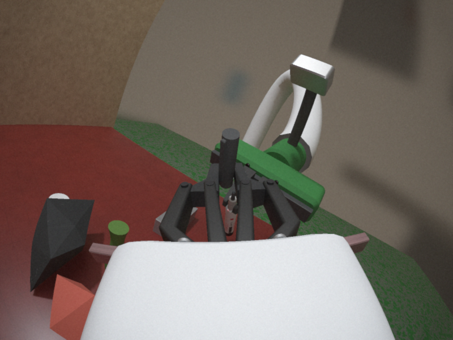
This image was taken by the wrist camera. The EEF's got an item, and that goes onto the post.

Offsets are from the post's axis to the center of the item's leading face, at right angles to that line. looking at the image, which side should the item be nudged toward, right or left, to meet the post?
right
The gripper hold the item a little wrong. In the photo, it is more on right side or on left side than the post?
Left side
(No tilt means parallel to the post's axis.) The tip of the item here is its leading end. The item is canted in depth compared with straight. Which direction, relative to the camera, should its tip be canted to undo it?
Toward the camera
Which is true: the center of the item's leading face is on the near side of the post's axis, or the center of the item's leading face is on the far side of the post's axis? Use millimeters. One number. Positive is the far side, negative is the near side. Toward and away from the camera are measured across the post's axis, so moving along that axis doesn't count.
4
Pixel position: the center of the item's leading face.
(225, 183)
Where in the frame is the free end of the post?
(233, 192)
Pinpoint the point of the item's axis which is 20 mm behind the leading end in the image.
(227, 166)
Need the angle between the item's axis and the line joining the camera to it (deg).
35°
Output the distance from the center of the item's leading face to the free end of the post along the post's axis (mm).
5 mm
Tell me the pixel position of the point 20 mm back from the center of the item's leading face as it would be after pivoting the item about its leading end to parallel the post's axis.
(227, 165)
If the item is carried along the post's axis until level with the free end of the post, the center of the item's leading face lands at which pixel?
(225, 187)
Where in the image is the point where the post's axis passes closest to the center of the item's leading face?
(234, 188)
